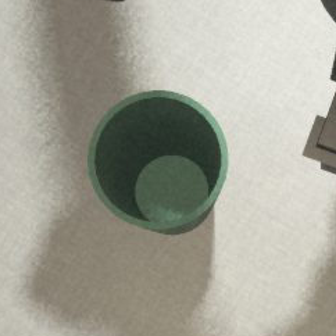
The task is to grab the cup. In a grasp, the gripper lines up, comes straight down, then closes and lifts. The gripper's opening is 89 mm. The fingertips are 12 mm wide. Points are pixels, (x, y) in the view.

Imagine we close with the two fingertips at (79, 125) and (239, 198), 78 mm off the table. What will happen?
It's held firmly, and lifts cleanly.
